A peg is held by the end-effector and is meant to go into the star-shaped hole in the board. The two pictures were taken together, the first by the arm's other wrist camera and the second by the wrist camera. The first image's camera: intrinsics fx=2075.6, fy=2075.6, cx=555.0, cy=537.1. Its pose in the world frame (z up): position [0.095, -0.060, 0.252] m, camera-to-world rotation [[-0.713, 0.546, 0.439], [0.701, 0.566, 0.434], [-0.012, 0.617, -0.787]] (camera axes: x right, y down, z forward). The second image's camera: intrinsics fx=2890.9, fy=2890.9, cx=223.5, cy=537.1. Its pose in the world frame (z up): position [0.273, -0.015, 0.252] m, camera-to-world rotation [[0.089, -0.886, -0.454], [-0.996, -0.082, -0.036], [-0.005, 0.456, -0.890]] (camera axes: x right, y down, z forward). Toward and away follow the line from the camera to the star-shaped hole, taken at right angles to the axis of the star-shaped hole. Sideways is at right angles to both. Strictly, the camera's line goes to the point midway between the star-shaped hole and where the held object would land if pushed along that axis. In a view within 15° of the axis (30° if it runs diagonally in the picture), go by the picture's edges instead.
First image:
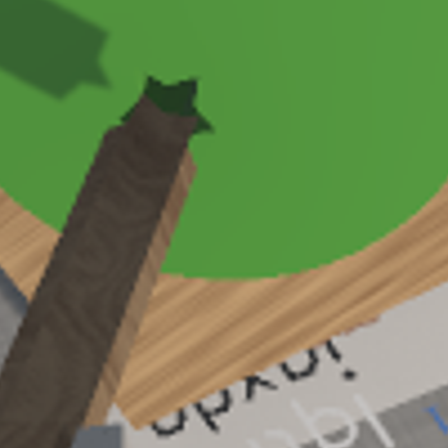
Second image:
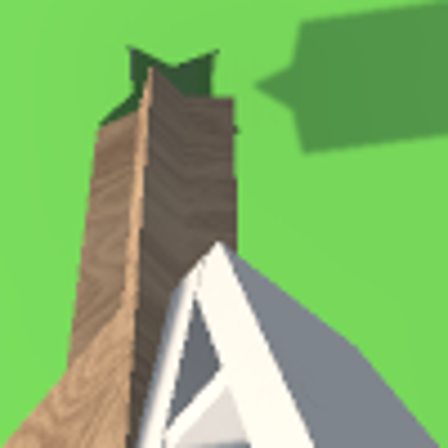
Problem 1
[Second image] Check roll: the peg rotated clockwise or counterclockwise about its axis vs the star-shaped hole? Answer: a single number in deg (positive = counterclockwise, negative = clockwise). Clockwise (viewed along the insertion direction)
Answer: -19
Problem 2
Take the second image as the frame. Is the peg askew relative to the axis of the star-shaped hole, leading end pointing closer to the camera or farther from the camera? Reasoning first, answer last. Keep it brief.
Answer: If it were straight, the peg would be seen about 19° from end-on
It's seen about 16° from end-on
Its rear end leans 19 - 16 = 3° closer to the camera, so its leading end points farther from the camera
So: Farther
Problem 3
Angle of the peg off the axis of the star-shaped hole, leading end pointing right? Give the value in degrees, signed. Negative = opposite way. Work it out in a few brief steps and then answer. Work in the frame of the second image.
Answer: Leading end at [171, 134]
30 mm back along its center line: [165, 266]
If it were straight, that would be at [161, 287]
The difference has a component of 2.5 px right
At about 15.43 px/mm, that's 2.5 / 15.43 = 0.2 mm
Its rear end leans asin(0.2 / 30) = 0° that way
So: 0
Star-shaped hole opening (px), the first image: [167, 111]
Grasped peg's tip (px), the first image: [157, 136]
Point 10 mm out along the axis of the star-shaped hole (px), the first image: [152, 153]
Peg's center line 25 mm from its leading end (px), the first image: [107, 259]
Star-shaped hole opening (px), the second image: [171, 106]
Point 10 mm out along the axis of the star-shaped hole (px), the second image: [168, 150]
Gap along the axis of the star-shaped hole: 6.3 mm
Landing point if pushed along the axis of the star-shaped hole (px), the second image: [173, 107]
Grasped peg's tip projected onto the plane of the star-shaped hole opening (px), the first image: [166, 110]
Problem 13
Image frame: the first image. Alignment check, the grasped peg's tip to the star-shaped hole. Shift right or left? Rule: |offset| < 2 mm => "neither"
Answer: neither
